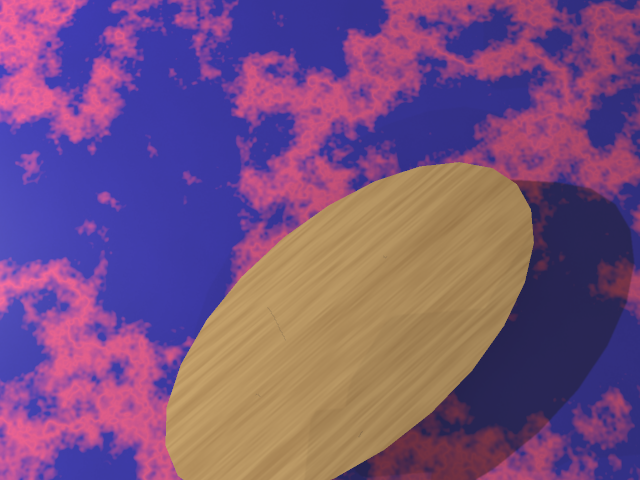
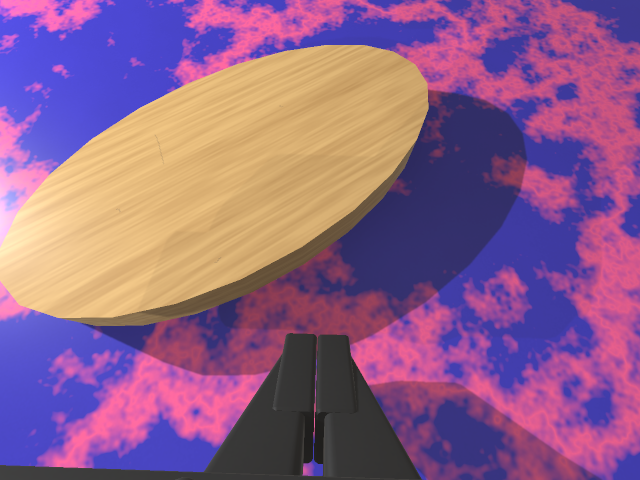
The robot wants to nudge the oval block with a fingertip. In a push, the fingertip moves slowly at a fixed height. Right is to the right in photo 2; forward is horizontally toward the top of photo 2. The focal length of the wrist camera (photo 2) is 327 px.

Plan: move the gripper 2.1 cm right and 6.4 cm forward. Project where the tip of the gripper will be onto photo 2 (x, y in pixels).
(377, 167)

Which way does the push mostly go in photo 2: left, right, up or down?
up

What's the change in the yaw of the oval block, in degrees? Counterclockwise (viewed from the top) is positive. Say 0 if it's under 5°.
14

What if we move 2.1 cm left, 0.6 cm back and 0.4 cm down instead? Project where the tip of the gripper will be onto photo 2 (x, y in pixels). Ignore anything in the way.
(242, 379)
